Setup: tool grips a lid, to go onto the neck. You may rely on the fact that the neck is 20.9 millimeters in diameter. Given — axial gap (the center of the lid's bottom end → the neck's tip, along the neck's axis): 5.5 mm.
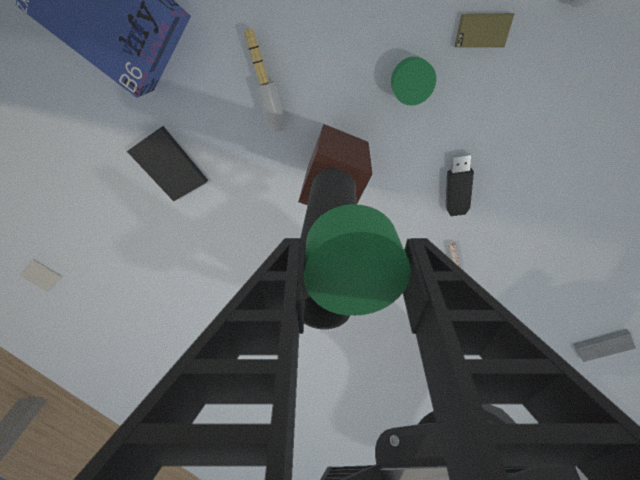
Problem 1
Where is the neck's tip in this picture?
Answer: [321, 312]
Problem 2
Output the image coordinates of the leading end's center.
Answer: [351, 245]
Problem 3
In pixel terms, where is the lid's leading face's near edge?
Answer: [355, 203]
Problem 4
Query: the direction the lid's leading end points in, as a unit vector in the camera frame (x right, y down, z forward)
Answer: [0.00, -0.53, 0.85]
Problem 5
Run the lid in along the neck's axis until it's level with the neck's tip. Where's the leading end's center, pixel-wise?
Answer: [351, 233]
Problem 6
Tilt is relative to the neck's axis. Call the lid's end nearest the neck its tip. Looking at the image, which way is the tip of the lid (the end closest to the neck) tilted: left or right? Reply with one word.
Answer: left
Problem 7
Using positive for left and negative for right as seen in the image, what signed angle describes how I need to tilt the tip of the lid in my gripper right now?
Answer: -5°
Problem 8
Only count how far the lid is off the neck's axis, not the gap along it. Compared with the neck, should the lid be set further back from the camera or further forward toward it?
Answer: Further back
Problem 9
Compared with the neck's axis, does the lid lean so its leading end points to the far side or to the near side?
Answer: Far side
